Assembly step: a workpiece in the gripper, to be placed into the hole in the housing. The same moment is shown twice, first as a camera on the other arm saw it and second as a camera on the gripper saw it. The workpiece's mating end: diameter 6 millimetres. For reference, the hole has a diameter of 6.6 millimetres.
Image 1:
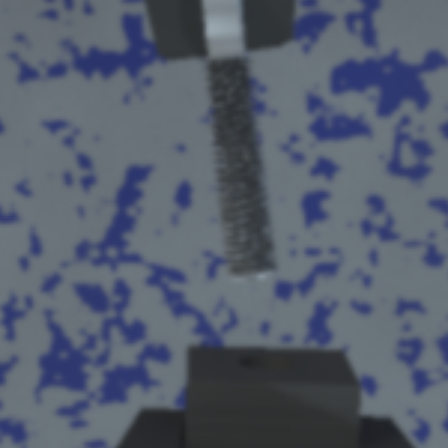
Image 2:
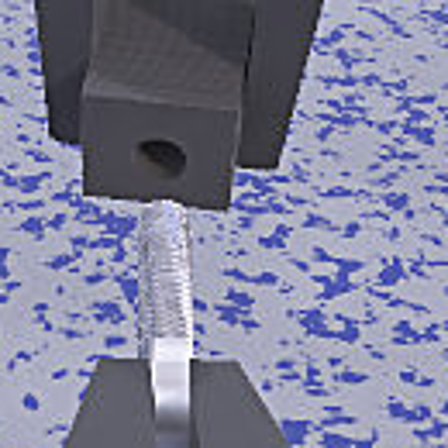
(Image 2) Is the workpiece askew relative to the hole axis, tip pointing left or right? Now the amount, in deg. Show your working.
Tip at (164, 218)
30 mm back along its center line: (167, 425)
If it were straight, that would be at (121, 422)
The difference has a component of 45.0 px right
At about 9.98 px/mm, that's 45.0 / 9.98 = 4.5 mm
Its back end leans asin(4.5 / 30) = 9° that way, so its tip points left
So: Left, 9°

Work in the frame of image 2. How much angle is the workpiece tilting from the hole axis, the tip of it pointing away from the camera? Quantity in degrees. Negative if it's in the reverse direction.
1

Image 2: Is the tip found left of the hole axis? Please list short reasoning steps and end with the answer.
Tip at (164, 218), hole at (159, 160)
Gap along the axis ≈ 9.8 mm
Pushed straight in, it lands at (175, 161)
Its miss has a component of 16.6 px right
Scale that way ≈ 8.36 px/mm
Offset = 16.6 / 8.36 = 2.0 mm
So: No
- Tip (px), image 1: (251, 274)
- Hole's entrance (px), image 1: (266, 362)
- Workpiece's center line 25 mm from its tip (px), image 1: (224, 41)
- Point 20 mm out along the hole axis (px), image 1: (273, 181)
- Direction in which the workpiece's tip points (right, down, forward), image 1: [0.12, 0.97, 0.22]
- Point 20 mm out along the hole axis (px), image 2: (133, 279)
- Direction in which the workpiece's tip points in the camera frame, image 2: [0.02, -0.72, 0.69]
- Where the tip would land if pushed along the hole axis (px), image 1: (248, 361)

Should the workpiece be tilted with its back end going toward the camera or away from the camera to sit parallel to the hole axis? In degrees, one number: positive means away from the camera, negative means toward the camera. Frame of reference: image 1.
1

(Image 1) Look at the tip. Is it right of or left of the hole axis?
Left
